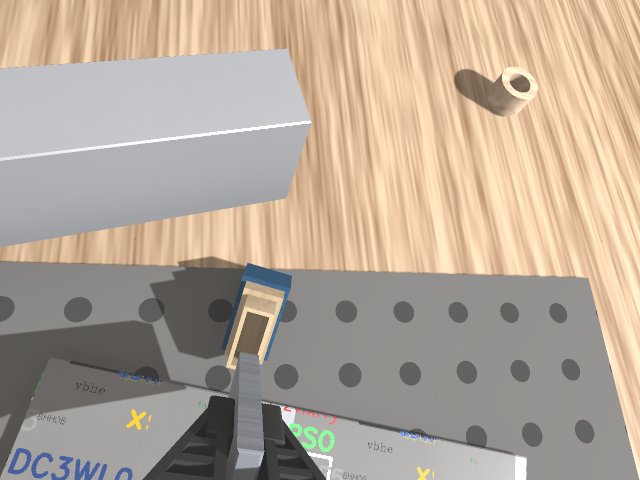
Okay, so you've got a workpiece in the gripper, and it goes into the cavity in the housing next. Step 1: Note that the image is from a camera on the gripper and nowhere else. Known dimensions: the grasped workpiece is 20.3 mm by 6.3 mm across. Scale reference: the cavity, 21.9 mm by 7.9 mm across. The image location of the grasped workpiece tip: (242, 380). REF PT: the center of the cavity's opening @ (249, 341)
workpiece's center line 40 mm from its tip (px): (240, 458)
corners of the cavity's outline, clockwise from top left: (247, 311), (269, 317), (252, 370), (230, 364)
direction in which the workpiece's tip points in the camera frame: [-0.16, -0.20, 0.97]
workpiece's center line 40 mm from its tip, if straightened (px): (220, 472)
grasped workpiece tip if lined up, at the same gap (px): (245, 359)
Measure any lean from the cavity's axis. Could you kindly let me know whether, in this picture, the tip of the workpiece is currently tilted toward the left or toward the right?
The tip is tilted toward the left.
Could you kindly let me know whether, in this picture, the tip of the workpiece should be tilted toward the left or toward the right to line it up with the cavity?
The tip should be tilted toward the right.
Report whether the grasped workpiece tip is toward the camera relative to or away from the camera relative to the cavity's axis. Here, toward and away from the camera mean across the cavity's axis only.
away
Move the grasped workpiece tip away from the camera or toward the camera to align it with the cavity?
toward
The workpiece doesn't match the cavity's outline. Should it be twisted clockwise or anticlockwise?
clockwise
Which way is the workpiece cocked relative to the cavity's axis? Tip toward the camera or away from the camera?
away
